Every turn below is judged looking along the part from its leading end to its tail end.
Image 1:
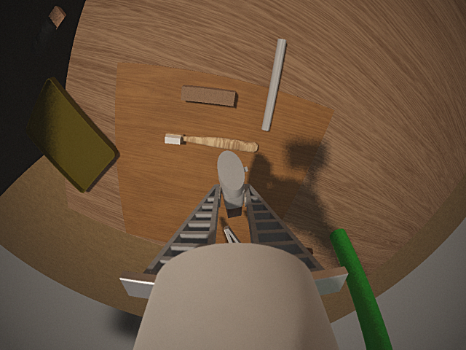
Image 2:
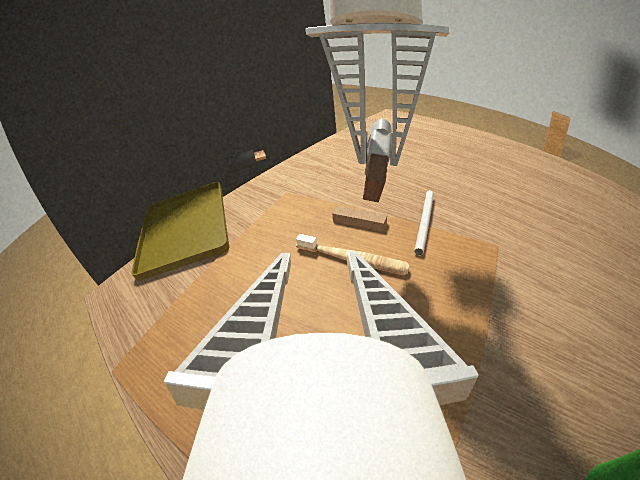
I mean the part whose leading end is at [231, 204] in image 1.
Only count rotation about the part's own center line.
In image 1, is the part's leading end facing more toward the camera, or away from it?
away
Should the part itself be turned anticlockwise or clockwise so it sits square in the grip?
anticlockwise
